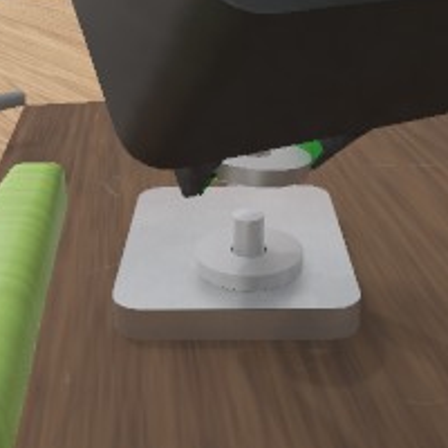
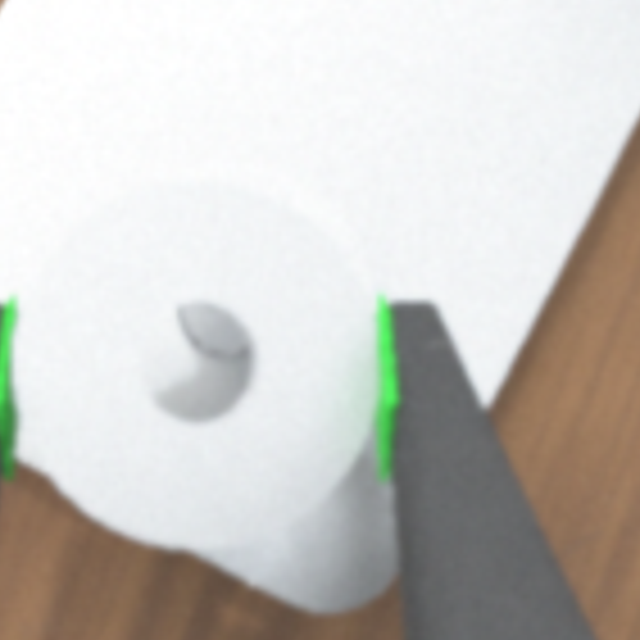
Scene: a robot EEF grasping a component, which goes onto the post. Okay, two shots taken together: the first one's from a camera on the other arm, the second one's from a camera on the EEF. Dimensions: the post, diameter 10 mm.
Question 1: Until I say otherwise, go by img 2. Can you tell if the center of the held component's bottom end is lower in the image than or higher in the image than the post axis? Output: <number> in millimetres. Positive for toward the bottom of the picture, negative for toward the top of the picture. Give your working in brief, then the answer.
Leading end at (193, 364), post at (226, 305)
Gap along the axis ≈ 19.0 mm
Pushed straight on, it lands at (198, 368)
Its miss has a component of 63.7 px toward the bottom of the picture
Scale that way ≈ 8.99 px/mm
Offset = 63.7 / 8.99 = 7.1 mm
Final answer: 7.1

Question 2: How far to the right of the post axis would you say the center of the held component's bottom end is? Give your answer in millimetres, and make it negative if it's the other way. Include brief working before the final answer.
Leading end at (193, 364), post at (226, 305)
Gap along the axis ≈ 19.0 mm
Pushed straight on, it lands at (198, 368)
Its miss has a component of 28.1 px to the left
Scale that way ≈ 9.0 px/mm
Offset = 28.1 / 9.0 = 3.1 mm
Final answer: -3.1

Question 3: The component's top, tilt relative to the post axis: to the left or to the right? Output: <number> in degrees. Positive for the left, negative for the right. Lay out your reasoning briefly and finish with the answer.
Leading end at (193, 364)
10 mm back along its center line: (204, 361)
If it were straight, that would be at (190, 361)
The difference has a component of 13.8 px to the right
At about 10.73 px/mm, that's 13.8 / 10.73 = 1.3 mm
Its top leans asin(1.3 / 10) = 7° that way, so its leading end points to the left
Final answer: -7

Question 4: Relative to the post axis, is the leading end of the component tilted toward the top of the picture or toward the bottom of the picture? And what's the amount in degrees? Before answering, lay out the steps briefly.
Leading end at (193, 364)
10 mm back along its center line: (204, 361)
If it were straight, that would be at (190, 361)
The difference has a component of 0.2 px toward the bottom of the picture
At about 10.73 px/mm, that's 0.2 / 10.73 = 0.0 mm
Its top leans asin(0.0 / 10) = 0° that way
Final answer: 0 degrees
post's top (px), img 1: (248, 214)
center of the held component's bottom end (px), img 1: (250, 168)
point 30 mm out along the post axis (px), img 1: (247, 126)
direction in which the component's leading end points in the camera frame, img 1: [-0.08, 0.96, 0.27]
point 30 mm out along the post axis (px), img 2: (224, 284)
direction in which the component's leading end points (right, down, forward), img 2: [-0.13, 0.01, 0.99]
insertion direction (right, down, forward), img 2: [0.00, 0.01, 1.00]
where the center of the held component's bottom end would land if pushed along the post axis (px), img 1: (250, 224)
